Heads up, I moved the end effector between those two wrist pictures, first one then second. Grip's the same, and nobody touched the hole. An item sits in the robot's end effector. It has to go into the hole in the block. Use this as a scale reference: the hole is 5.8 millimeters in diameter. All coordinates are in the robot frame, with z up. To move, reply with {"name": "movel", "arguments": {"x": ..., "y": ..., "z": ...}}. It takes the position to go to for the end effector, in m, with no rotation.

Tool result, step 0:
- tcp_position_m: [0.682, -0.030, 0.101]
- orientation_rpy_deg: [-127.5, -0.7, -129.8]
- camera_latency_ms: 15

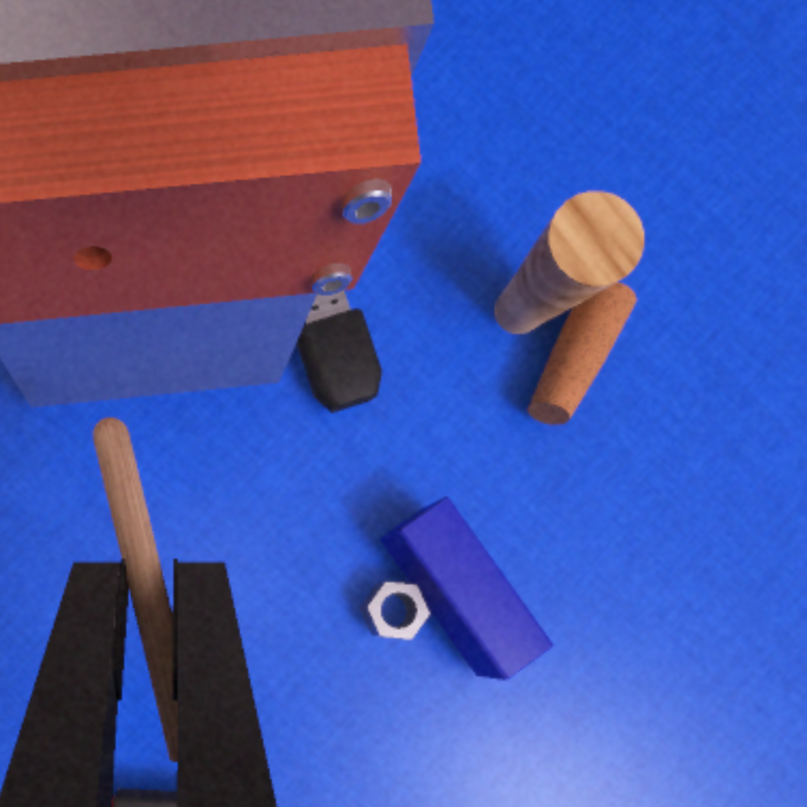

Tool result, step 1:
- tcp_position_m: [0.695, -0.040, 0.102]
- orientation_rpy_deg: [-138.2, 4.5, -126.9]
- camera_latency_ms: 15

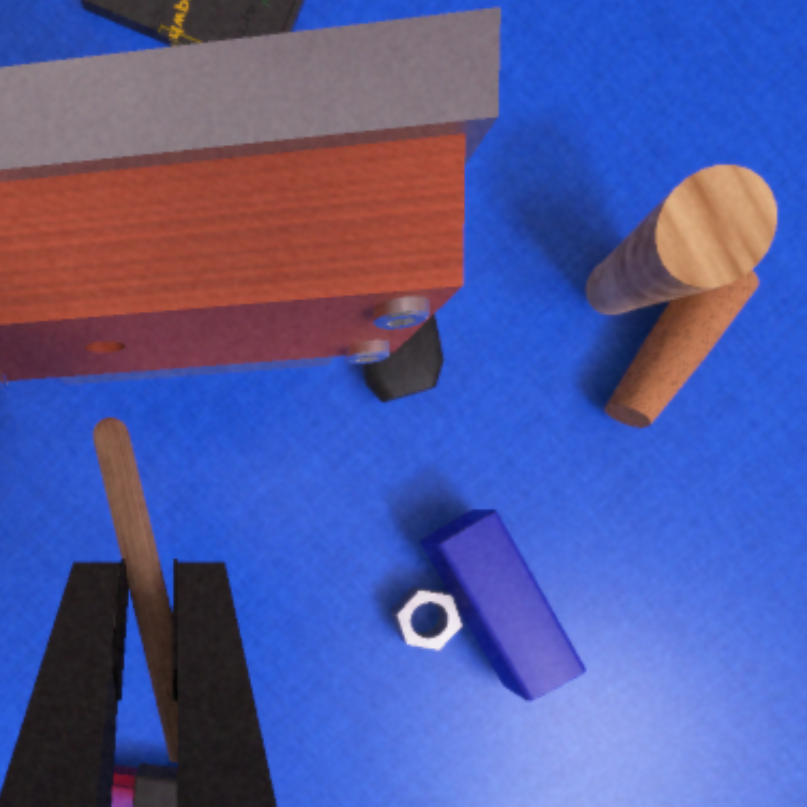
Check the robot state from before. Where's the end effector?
[0.695, -0.040, 0.102]
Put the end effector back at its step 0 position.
{"name": "movel", "arguments": {"x": 0.682, "y": -0.030, "z": 0.101}}
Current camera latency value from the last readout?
15 ms
